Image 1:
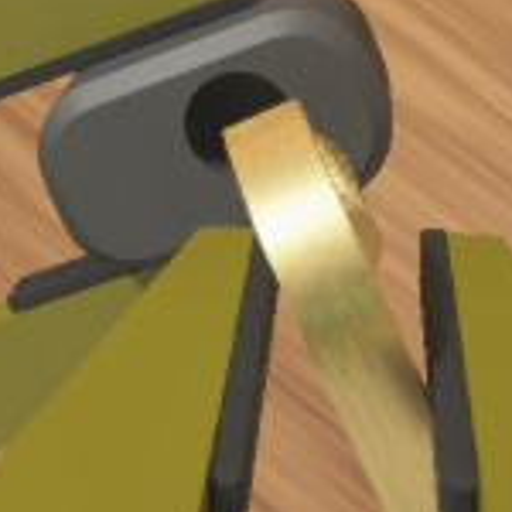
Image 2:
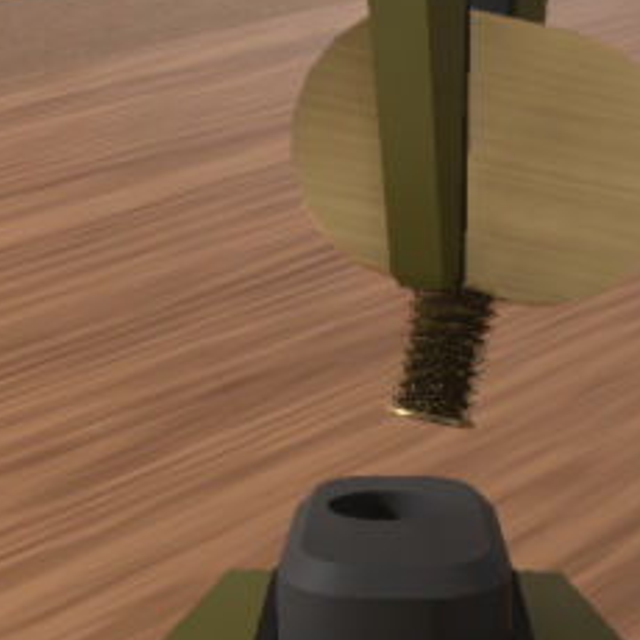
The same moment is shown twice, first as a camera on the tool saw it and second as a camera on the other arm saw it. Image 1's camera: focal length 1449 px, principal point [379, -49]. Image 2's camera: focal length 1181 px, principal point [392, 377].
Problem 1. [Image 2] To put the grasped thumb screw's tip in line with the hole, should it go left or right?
left

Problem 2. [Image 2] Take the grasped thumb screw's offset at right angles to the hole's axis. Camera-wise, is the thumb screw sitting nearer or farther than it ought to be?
farther

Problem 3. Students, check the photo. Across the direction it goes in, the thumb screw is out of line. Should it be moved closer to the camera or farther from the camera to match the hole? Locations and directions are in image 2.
Closer

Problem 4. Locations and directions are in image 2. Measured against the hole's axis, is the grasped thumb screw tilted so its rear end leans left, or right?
right

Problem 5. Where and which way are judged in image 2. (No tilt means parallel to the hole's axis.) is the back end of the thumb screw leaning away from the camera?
yes

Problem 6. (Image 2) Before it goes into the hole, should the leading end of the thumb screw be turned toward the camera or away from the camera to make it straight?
away
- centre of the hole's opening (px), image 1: [239, 124]
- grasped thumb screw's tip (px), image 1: [296, 177]
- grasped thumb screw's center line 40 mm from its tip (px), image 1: [402, 443]
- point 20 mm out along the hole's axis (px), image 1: [219, 198]
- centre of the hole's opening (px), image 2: [381, 504]
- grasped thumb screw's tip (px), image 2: [428, 421]
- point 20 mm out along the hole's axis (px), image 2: [382, 304]
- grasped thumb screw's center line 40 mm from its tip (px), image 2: [508, 38]
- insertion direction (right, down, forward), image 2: [-0.01, 0.99, 0.16]
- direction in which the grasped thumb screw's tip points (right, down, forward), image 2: [-0.21, 0.98, -0.01]
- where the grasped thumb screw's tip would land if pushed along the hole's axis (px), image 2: [427, 493]
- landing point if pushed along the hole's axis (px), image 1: [300, 150]
